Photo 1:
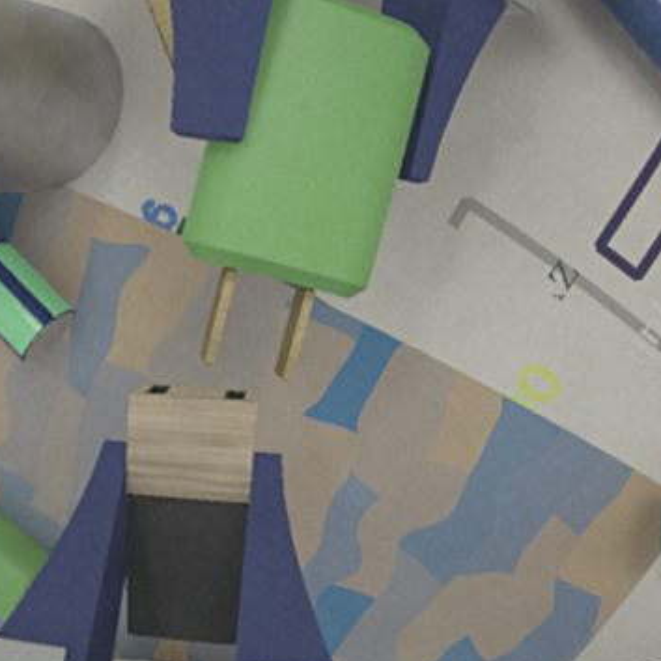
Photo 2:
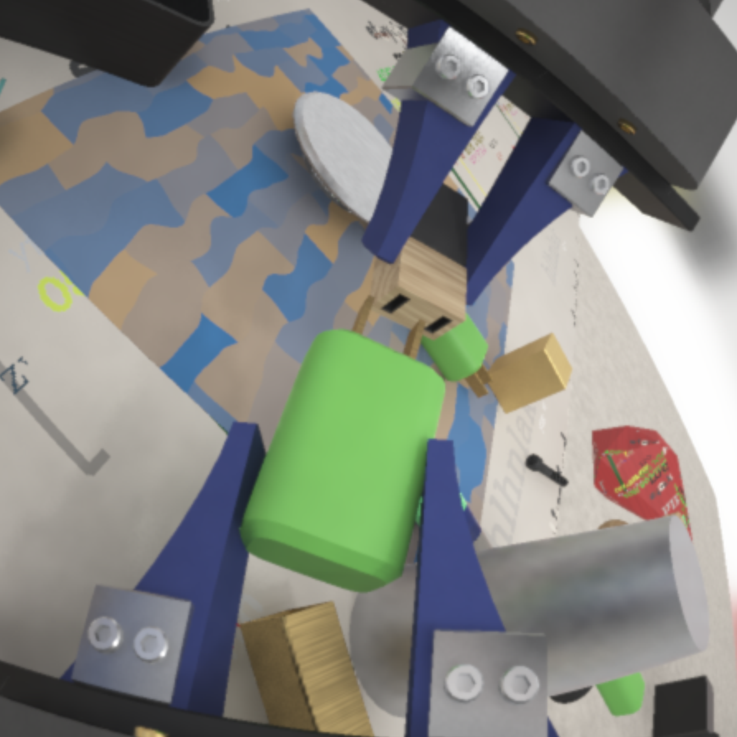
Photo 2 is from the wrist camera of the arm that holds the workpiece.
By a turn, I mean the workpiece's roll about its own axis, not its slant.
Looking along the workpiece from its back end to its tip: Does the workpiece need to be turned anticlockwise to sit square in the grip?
Yes
